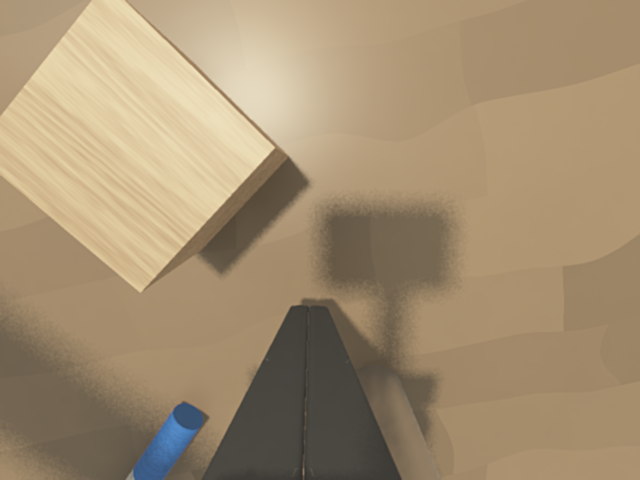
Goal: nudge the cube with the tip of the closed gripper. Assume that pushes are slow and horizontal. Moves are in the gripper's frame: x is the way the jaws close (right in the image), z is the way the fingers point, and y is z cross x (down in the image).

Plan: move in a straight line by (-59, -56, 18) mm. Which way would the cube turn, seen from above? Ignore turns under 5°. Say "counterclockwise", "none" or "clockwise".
clockwise
